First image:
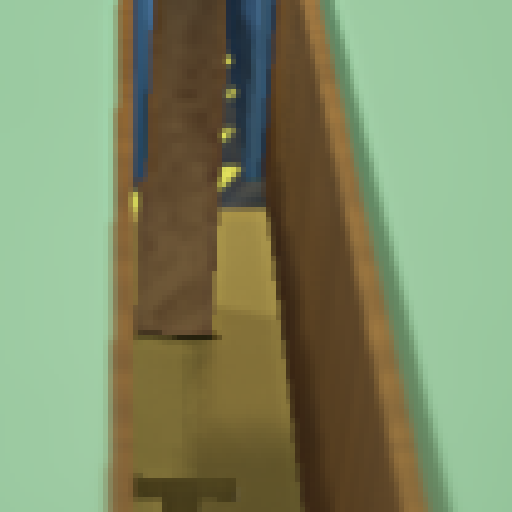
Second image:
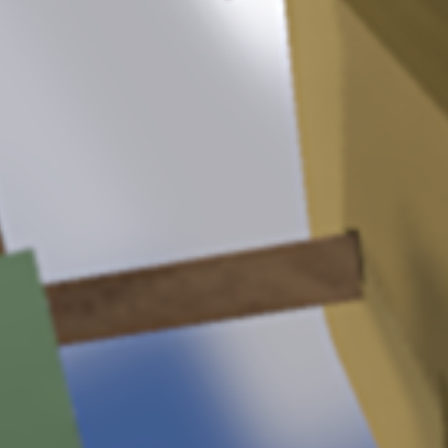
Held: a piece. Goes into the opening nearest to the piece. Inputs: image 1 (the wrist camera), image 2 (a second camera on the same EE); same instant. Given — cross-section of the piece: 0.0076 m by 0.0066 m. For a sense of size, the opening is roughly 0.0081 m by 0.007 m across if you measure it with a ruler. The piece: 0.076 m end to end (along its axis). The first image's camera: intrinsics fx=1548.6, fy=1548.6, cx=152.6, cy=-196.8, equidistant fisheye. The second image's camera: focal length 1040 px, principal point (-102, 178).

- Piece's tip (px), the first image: (172, 321)
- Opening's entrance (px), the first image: (172, 323)
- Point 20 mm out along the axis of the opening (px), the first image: (180, 144)
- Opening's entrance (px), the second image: (354, 255)
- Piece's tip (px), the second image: (352, 255)
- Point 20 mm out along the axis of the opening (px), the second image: (147, 288)
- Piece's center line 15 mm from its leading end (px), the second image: (196, 281)
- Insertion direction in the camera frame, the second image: [0.96, -0.19, -0.22]
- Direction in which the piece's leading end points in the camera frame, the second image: [0.96, -0.19, -0.22]
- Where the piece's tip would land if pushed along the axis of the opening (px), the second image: (354, 255)
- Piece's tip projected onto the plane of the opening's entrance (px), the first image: (172, 322)

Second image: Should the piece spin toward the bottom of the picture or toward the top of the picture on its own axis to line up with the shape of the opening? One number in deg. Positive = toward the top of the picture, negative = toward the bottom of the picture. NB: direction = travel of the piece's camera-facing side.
0

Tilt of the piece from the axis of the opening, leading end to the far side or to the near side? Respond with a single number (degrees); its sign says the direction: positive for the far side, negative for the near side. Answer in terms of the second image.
0

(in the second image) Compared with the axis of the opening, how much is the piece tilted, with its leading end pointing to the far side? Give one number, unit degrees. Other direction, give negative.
0

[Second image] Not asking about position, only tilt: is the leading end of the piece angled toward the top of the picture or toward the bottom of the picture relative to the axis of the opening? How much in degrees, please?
0°
